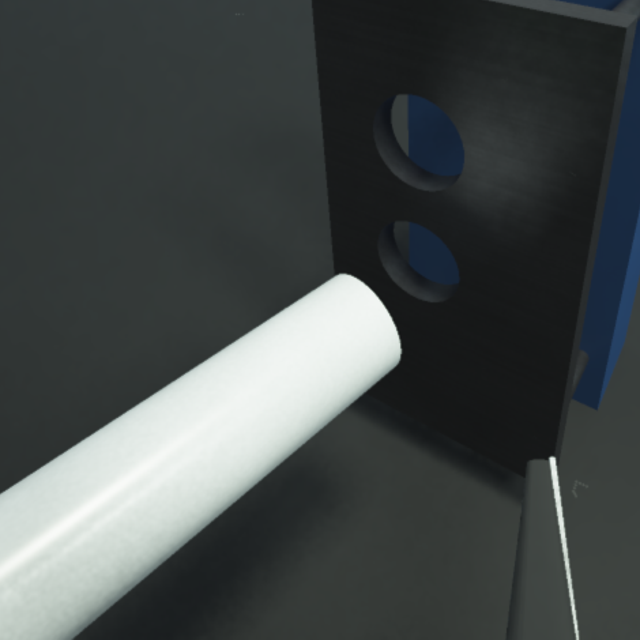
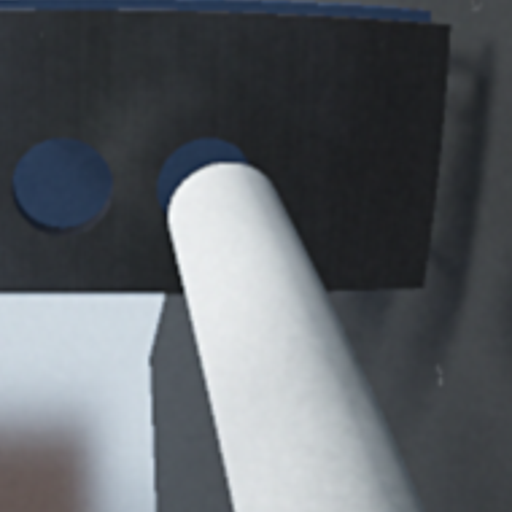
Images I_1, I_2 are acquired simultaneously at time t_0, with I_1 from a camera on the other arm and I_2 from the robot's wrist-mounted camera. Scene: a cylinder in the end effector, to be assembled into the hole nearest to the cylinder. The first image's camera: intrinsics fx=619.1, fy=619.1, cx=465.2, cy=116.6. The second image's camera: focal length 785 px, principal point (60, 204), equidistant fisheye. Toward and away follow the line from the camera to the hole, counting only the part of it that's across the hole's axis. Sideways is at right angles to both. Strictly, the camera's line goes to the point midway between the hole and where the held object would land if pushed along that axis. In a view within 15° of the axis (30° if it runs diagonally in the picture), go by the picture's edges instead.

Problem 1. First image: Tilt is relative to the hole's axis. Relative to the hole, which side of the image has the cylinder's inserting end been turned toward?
Right
